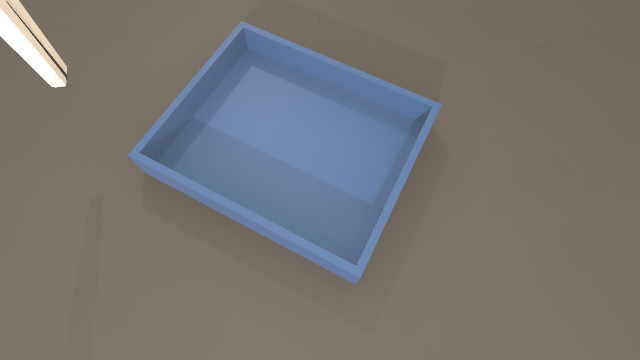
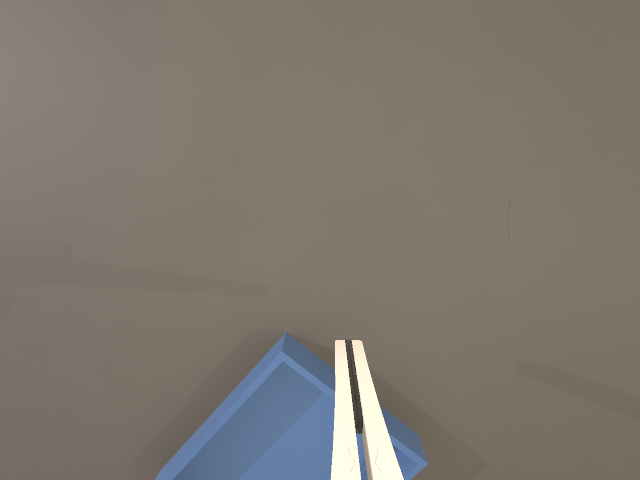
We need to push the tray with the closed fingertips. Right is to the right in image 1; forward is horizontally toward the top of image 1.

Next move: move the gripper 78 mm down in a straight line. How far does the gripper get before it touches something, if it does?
About 46 mm
